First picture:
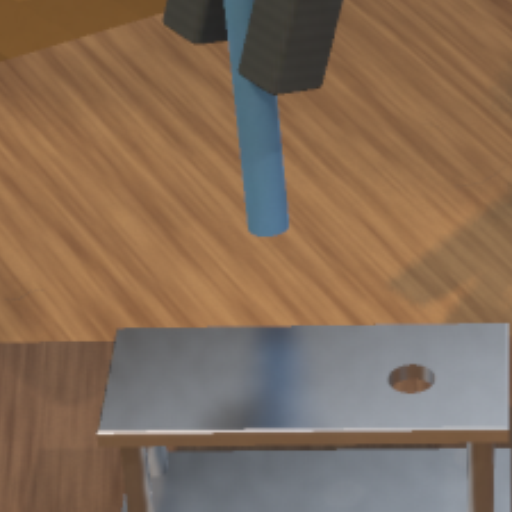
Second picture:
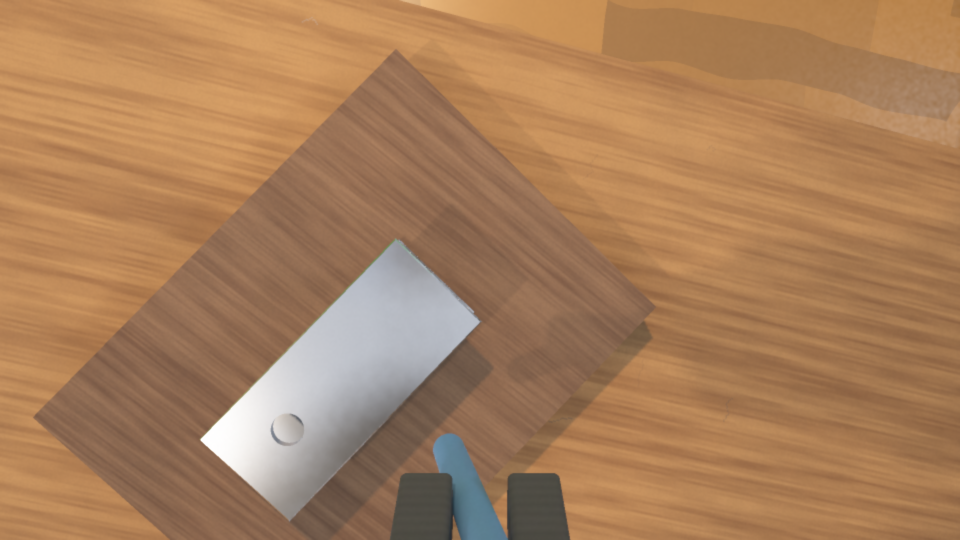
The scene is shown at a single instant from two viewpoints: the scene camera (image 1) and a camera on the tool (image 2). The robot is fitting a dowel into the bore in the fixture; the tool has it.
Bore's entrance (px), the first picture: [411, 378]
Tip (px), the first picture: [268, 226]
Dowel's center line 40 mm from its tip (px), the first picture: [249, 40]
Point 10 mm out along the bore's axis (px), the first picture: [409, 335]
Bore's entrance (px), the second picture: [287, 429]
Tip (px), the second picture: [448, 448]
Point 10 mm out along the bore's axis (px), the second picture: [280, 439]
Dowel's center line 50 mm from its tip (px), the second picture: [480, 530]
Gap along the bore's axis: 12.8 mm
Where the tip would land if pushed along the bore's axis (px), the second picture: [447, 436]
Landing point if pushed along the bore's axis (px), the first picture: [273, 280]
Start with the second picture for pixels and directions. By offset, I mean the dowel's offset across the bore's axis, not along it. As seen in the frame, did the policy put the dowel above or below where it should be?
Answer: Below
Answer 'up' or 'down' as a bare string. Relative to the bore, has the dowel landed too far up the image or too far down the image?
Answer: down
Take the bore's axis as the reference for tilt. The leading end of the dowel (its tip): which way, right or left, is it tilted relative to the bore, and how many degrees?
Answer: Left, 5.0°
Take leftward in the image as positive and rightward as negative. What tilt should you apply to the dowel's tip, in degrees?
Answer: -5.0°
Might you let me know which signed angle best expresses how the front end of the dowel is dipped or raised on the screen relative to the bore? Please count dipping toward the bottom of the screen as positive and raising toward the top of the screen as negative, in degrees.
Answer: -2.5°
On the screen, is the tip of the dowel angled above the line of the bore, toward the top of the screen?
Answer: Yes
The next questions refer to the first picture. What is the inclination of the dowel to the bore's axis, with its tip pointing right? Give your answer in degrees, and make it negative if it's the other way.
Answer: 1.2
